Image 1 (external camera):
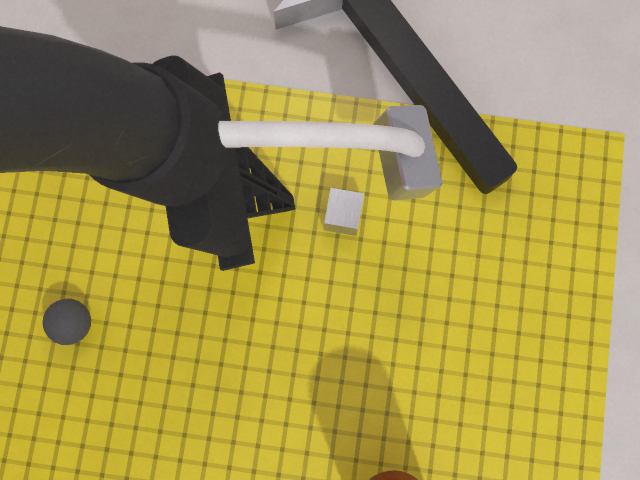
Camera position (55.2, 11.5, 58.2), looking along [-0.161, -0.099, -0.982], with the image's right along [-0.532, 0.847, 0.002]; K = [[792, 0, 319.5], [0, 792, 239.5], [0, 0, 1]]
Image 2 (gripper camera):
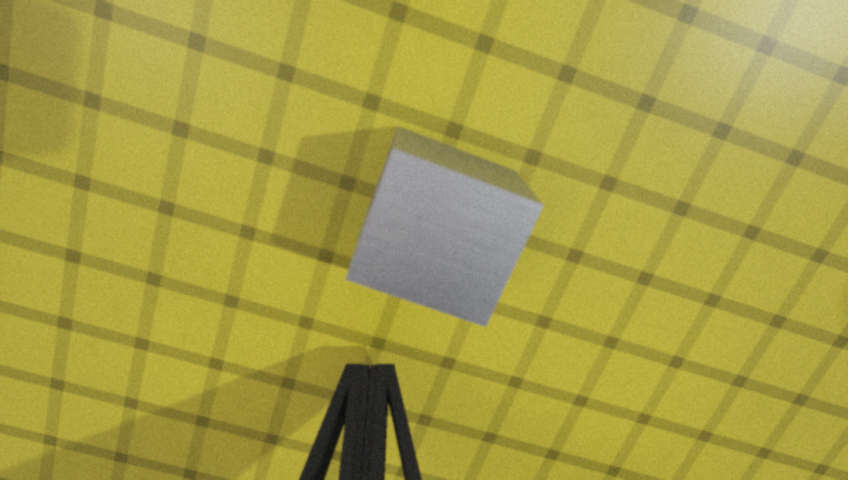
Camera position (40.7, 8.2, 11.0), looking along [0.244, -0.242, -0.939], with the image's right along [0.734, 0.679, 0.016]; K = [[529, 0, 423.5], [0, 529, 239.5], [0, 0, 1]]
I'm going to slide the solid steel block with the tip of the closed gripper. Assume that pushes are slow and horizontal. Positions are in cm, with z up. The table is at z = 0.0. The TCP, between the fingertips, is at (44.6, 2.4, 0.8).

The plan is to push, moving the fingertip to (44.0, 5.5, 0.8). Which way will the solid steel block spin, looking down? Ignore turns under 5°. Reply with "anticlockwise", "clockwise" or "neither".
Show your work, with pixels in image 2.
The push goes from (370, 373) to (443, 261).
In image 2, it goes mostly up.
The center of mass is at (439, 220). Projected to the push's height, it's at (438, 213).
The push's line passes right of the center of mass.
Pushing up, right of the center of mass, turns it counterclockwise.
Answer: anticlockwise
